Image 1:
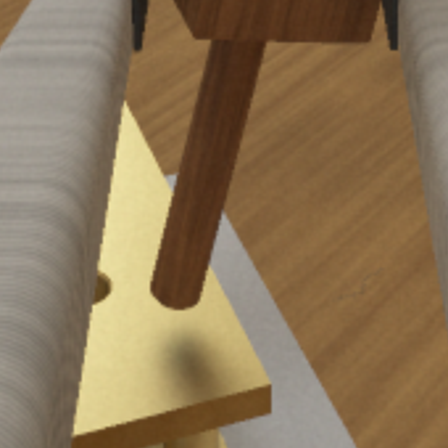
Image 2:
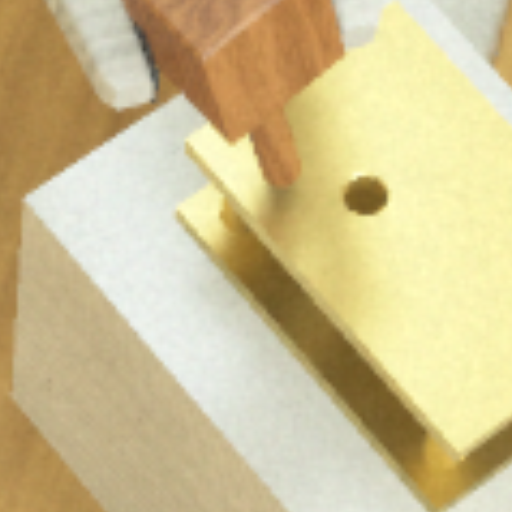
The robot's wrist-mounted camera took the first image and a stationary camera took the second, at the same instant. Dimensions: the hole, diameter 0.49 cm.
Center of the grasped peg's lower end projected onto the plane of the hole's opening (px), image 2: [279, 180]
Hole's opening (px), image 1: [82, 287]

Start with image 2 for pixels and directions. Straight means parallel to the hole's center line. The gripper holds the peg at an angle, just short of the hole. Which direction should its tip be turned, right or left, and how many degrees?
Left, 12 degrees

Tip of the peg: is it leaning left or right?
Right.
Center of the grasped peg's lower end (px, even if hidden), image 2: [282, 170]
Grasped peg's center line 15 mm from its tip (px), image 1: [211, 150]
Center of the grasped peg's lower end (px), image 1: [174, 295]
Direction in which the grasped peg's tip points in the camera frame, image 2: [0.18, 0.35, 0.92]
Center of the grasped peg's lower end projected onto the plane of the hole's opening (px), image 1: [174, 319]
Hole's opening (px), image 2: [365, 194]

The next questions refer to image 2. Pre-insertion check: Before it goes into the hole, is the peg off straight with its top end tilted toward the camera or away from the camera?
Its top end is tilted 7° toward the camera.

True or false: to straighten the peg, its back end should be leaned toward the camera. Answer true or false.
false

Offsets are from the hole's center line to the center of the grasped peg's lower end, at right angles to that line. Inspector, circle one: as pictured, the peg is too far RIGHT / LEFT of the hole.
Left

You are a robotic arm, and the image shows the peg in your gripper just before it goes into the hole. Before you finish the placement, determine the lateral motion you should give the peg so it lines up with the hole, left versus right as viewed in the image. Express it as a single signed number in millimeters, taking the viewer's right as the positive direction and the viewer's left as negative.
+10 mm
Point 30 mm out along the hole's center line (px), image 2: [398, 63]
